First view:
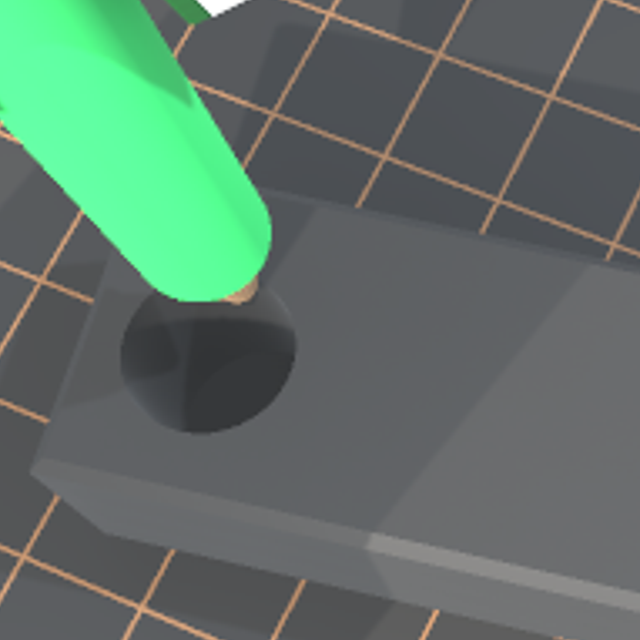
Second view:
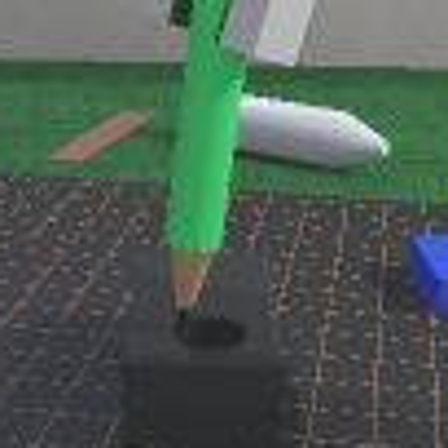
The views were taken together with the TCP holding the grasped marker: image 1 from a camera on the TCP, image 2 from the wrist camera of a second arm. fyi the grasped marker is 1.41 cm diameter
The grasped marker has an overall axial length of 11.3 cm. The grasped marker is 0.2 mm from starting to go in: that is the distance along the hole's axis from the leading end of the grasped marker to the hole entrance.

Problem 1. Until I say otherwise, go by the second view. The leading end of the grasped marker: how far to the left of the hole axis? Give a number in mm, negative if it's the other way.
7.0

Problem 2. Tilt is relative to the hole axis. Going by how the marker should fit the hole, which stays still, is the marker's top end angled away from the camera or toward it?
The top end is angled 5 degrees away from the camera.

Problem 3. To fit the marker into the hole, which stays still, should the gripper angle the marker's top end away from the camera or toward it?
Angle the top end 5 degrees toward the camera.

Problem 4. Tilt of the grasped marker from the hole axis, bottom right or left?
Left

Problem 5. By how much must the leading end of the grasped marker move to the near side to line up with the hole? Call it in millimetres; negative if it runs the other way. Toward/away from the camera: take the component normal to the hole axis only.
2.8

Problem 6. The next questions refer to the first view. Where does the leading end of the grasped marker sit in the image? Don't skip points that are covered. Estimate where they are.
(249,299)

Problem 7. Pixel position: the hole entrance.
(208,350)

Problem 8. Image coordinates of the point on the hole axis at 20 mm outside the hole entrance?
(151,275)

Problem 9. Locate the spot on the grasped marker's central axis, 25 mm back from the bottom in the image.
(194,226)

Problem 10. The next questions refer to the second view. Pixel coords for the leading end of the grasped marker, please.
(182,326)

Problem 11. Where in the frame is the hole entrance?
(209,332)

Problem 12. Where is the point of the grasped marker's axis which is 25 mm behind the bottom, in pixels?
(194,232)

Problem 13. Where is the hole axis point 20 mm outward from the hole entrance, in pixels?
(210,258)

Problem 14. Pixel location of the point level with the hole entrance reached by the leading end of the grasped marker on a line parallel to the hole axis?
(182,327)

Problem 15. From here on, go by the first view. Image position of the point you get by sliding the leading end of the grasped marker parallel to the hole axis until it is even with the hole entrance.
(249,300)

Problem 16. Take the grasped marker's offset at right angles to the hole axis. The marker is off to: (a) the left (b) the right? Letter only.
b

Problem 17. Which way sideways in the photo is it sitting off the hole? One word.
right
